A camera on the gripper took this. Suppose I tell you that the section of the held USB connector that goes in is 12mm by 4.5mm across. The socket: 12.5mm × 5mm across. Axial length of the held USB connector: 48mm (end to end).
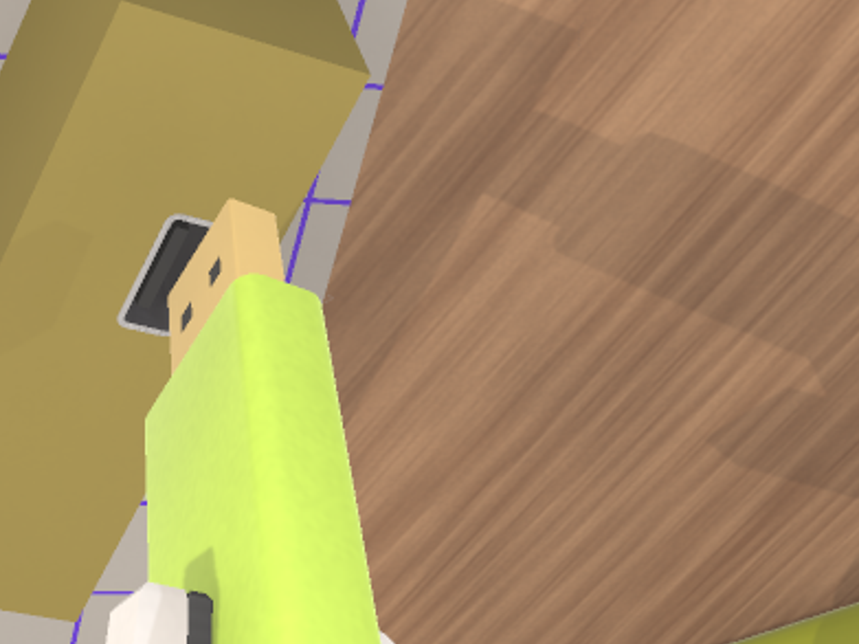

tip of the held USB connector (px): (220, 254)
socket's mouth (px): (172, 276)
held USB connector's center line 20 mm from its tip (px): (238, 442)
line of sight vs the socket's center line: 42 degrees
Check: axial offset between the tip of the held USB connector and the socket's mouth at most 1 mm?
no
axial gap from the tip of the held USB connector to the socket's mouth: 9 mm
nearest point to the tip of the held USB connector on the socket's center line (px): (185, 343)
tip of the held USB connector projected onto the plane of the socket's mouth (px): (205, 191)
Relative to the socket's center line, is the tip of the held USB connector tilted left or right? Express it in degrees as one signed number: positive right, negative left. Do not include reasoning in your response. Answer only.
6
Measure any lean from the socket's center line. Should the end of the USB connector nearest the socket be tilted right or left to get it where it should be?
left
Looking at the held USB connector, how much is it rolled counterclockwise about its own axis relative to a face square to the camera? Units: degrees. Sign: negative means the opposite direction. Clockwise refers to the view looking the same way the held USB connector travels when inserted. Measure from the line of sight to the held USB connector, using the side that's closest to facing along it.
-31
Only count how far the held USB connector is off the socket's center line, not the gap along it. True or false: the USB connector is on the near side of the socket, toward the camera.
True
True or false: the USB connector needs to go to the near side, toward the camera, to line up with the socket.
False
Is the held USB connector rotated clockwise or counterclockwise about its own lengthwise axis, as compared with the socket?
clockwise
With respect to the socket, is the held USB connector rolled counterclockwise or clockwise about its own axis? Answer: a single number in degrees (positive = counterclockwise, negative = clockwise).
-3
